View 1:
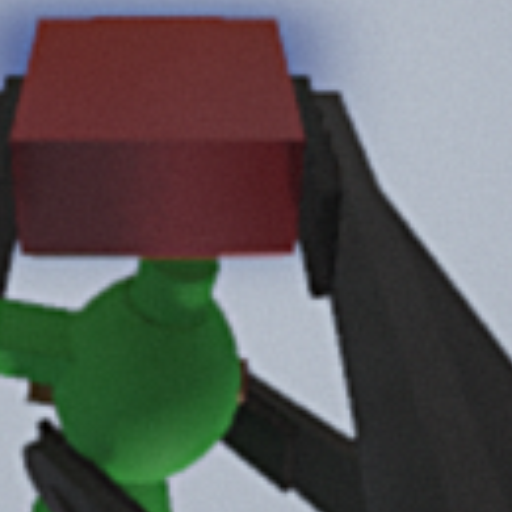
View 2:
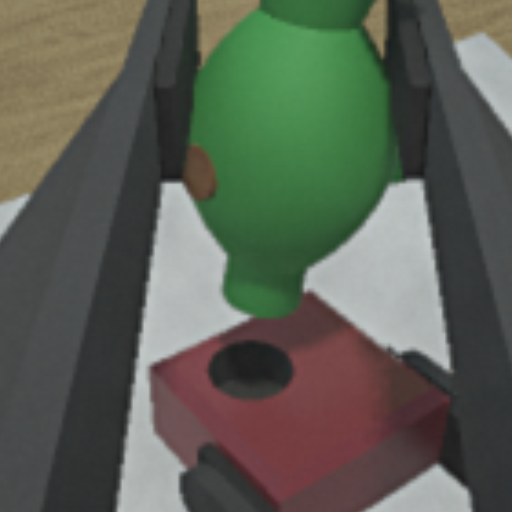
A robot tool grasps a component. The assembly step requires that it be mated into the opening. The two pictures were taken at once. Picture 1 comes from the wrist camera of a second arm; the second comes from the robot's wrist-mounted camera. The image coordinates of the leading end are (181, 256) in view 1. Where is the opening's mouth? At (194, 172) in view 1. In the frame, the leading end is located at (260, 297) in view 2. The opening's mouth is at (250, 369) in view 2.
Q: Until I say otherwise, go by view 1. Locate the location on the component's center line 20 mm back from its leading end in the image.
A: (149, 365)

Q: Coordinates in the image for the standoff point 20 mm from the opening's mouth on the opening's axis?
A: (191, 301)

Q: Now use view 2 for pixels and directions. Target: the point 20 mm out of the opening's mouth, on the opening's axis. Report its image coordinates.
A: (251, 256)

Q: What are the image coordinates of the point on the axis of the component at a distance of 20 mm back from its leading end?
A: (285, 159)

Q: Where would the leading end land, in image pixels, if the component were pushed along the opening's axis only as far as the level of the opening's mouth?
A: (259, 366)

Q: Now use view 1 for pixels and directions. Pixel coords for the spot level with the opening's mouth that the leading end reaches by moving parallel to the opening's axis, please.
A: (183, 173)

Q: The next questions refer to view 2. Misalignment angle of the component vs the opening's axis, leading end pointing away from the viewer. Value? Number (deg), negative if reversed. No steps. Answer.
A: -9

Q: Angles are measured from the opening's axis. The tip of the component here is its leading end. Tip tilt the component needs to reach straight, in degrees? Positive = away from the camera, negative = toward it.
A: +9°

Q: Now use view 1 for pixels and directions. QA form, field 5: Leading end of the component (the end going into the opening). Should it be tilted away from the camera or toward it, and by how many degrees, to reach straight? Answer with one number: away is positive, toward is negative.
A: 2°
